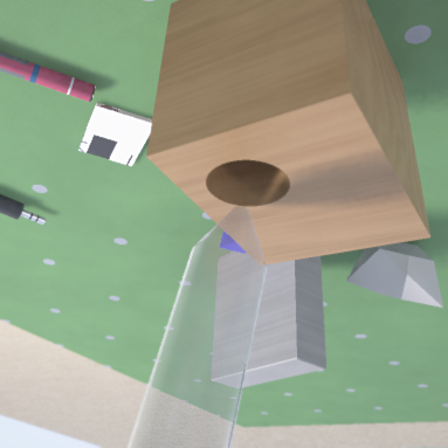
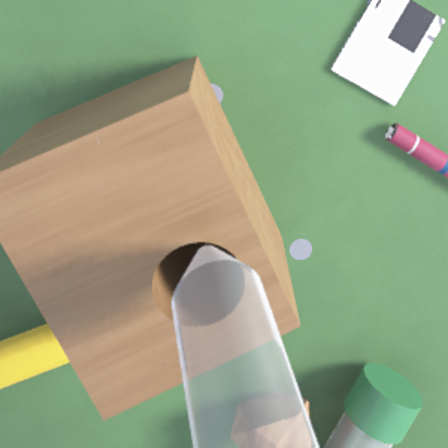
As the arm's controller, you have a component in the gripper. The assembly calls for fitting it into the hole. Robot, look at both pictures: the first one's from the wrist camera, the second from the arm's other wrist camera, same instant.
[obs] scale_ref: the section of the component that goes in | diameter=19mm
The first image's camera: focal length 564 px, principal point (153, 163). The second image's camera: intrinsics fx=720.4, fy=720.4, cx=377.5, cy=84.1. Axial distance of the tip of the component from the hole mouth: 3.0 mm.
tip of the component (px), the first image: (241, 212)
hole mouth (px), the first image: (247, 184)
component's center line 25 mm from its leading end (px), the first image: (221, 289)
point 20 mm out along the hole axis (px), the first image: (245, 254)
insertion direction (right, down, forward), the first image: [0.12, -0.81, 0.58]
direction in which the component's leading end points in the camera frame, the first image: [0.30, -0.68, 0.67]
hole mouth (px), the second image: (199, 284)
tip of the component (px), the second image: (206, 254)
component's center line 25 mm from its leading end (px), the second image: (224, 322)
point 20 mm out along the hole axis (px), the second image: (196, 326)
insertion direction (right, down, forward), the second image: [-0.21, -0.18, 0.96]
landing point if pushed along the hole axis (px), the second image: (207, 249)
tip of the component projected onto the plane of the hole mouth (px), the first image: (241, 202)
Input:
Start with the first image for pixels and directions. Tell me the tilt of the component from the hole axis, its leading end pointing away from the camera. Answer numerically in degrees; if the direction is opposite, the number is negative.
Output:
9.7
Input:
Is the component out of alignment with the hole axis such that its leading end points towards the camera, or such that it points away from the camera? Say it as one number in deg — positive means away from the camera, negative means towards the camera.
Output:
9.7
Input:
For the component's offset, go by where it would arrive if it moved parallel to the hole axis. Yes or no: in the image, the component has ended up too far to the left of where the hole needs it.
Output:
Yes
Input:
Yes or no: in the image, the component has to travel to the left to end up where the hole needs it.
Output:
No
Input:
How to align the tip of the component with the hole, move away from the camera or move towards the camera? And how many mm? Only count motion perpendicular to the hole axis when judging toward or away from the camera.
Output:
9.0 mm towards
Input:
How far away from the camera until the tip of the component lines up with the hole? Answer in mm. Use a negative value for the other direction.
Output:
-9.0
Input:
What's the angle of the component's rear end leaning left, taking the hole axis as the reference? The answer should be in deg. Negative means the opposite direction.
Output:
9.5
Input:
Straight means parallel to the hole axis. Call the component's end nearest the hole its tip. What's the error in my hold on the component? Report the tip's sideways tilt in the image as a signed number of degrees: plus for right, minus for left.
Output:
9.5°
